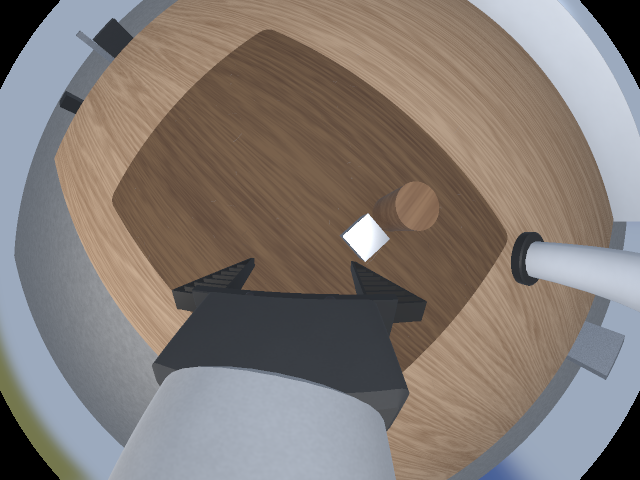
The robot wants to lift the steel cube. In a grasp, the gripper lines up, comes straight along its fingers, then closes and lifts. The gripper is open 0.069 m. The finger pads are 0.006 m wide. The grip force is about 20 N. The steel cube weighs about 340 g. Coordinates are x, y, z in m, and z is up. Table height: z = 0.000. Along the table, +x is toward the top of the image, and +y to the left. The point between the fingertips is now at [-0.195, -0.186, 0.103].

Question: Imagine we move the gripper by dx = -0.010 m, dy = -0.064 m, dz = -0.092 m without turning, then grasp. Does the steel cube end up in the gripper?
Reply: No

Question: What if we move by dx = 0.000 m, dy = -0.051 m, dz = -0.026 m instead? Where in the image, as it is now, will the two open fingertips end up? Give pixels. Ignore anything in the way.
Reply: [324, 258] and [404, 259]

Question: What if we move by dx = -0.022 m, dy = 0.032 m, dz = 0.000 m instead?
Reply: [217, 289] and [306, 296]

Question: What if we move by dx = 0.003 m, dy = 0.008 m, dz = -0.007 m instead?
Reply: [246, 256] and [338, 259]

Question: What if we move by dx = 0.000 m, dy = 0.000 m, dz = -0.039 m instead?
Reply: [267, 256] and [344, 258]
